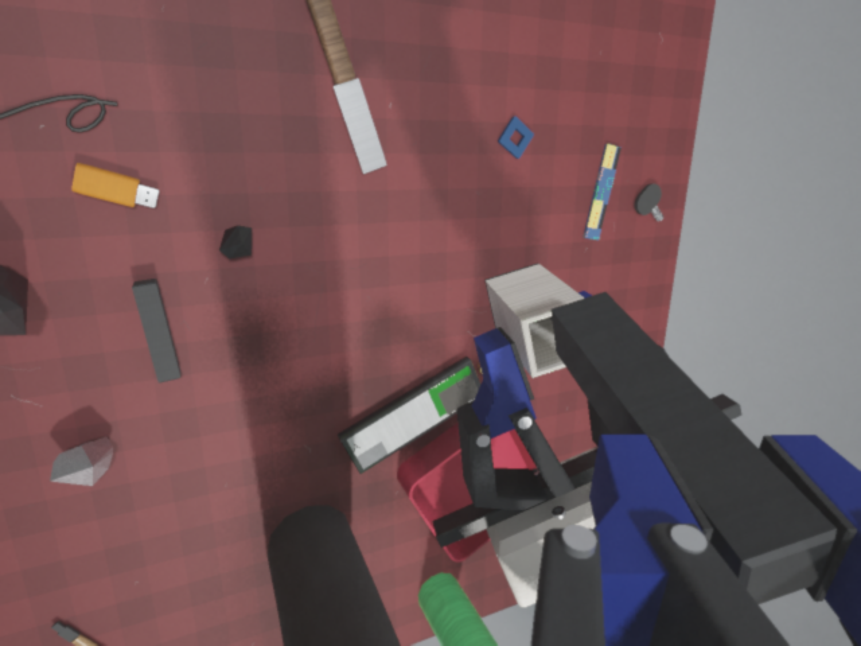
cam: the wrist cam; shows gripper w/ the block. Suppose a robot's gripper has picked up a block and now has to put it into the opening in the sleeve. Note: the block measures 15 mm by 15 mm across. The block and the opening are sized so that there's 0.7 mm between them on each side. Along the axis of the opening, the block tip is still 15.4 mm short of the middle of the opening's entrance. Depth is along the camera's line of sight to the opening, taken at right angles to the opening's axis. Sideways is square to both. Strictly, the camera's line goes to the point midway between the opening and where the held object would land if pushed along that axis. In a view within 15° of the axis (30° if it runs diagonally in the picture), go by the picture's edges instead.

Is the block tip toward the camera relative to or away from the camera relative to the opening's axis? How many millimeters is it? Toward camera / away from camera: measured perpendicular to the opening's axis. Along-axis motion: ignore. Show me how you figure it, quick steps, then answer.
Leading end at (578, 321), opening at (558, 339)
Gap along the axis ≈ 15.4 mm
Pushed straight in, it lands at (555, 301)
Its miss has a component of 29.4 px toward the camera
Scale that way ≈ 2.85 px/mm
Offset = 29.4 / 2.85 = 10.3 mm
Answer: 10.3 mm toward

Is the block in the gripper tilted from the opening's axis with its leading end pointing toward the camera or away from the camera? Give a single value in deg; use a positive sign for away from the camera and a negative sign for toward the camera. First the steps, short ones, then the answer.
If it were straight, the block would be seen about 35° from end-on
It's seen about 43° from end-on
Its back end leans 43 - 35 = 8° away from the camera, so its leading end points toward the camera
Answer: -8

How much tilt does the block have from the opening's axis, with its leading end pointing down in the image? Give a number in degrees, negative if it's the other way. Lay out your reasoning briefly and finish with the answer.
Leading end at (578, 321)
50 mm back along its center line: (693, 462)
If it were straight, that would be at (699, 425)
The difference has a component of 31.1 px down in the image
At about 5.51 px/mm, that's 31.1 / 5.51 = 5.6 mm
Its back end leans asin(5.6 / 50) = 6° that way, so its leading end points up in the image
Answer: -6

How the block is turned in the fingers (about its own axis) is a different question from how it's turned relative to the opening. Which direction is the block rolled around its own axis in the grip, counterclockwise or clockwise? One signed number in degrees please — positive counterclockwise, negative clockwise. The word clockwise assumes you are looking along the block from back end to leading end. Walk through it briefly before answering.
Across its leading end, its midline runs from (555, 328) to (601, 313)
Square in the fingers, that would run from (555, 323) to (601, 318)
So it's rolled about 13° counterclockwise
Answer: 13

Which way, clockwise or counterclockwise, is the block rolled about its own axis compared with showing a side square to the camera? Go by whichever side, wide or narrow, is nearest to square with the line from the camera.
Clockwise
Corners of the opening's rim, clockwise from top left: (528, 324), (580, 307), (587, 354), (537, 370)
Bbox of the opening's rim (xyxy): [528, 307, 587, 370]
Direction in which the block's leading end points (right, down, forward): [-0.21, -0.54, 0.82]
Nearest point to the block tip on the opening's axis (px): (581, 362)
